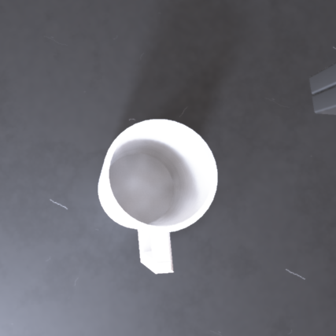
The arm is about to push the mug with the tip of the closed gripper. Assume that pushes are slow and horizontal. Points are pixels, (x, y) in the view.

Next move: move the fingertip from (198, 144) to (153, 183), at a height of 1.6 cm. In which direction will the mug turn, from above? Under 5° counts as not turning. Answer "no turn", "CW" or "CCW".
no turn
